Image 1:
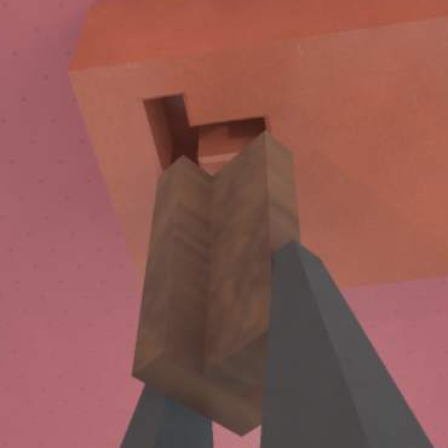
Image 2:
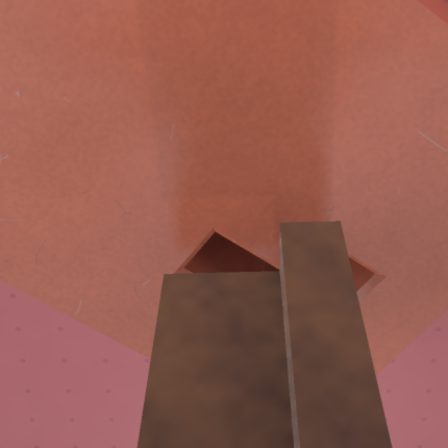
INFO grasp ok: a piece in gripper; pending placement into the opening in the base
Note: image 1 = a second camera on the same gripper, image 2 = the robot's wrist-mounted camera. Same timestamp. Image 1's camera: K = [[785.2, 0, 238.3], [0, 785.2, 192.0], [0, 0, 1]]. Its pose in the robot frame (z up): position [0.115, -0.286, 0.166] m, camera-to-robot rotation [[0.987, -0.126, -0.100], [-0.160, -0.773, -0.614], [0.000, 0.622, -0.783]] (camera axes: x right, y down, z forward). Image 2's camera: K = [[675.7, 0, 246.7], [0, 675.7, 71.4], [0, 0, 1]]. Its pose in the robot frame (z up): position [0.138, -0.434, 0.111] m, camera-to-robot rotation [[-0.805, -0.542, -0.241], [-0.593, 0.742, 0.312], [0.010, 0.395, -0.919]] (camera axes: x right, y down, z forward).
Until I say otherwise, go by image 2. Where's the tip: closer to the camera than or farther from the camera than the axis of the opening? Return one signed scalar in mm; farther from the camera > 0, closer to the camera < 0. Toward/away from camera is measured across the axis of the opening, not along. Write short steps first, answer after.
Image 2: tip at (251, 294), opening at (264, 292)
Image 1: tip at (238, 175), opening at (210, 143)
Let g be the gap along the axis, d the offset away from image 2's camera, and s the offset to the right in image 2
s ≈ -1.8 mm
In image 2 it looks 0.2 mm out along the axis: 0.66 g + 0.75 d + 0.01 s = 0.2
In image 1 it looks 6.4 mm out along the axis: 0.57 g - 0.51 d + 0.64 s = 6.4
Solving: g = 7.6 mm, d = -6.4 mm
Final answer: -6.4
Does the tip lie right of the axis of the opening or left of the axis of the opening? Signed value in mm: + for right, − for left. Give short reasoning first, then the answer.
Tip at (251, 294), opening at (264, 292)
Gap along the axis ≈ 7.5 mm
Pushed straight in, it lands at (250, 258)
Its miss has a component of 12.3 px left
Scale that way ≈ 6.71 px/mm
Offset = 12.3 / 6.71 = 1.8 mm
Final answer: -1.8
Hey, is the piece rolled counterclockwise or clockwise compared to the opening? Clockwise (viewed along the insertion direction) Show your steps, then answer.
Across its tip, its midline runs from (165, 296) to (337, 292)
Matched to the opening, that would run from (180, 253) to (318, 332)
So it's rolled about 38° counterclockwise
Final answer: Counterclockwise
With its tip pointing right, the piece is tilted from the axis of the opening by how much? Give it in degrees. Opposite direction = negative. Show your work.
Tip at (251, 294)
20 mm back along its center line: (254, 421)
If it were straight, that would be at (254, 421)
The difference has a component of 0.0 px left
At about 9.11 px/mm, that's 0.0 / 9.11 = 0.0 mm
Its tail end leans asin(0.0 / 20) = 0° that way
Final answer: 0
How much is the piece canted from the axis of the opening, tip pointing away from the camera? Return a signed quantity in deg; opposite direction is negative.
0
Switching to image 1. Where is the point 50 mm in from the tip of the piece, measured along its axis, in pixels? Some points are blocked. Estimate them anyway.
(238, 369)
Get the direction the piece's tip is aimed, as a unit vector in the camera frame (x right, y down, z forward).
[0.00, -0.62, 0.78]
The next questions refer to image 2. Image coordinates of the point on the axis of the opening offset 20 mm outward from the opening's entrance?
(269, 404)
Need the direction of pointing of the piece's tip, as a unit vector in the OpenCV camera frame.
[-0.01, -0.39, 0.92]
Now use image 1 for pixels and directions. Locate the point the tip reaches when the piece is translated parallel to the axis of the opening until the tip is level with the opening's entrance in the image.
(238, 154)
